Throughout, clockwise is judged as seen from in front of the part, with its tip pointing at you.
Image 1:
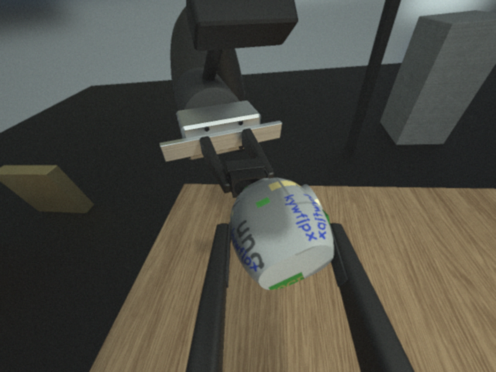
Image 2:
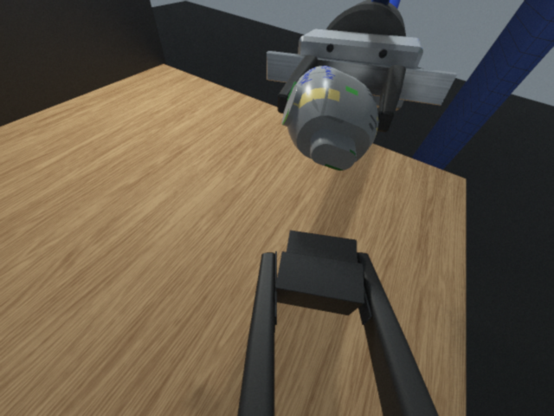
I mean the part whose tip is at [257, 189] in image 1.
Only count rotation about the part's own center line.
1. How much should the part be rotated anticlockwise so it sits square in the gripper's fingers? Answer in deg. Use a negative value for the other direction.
+22

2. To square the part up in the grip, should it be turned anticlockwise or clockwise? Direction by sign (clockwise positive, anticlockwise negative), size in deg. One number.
-22

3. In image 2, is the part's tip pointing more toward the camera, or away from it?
toward
